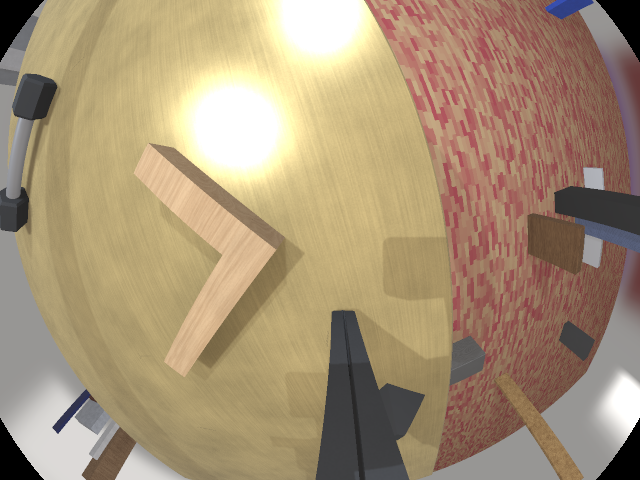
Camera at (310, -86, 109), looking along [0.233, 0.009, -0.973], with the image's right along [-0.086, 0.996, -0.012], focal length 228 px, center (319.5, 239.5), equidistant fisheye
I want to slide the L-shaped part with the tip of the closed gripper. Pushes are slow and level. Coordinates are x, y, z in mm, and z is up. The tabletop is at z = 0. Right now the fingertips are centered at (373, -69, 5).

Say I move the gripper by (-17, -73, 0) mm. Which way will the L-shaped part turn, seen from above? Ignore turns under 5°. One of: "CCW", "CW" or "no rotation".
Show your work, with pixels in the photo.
The push goes from (342, 312) to (210, 270).
In the photo, it goes mostly left.
The center of mass is at (202, 273). Projected to the push's height, it's at (208, 268).
The push's line passes through the center of mass.
Pushing left, through the center of mass, slides it with almost no turn.
Answer: no rotation
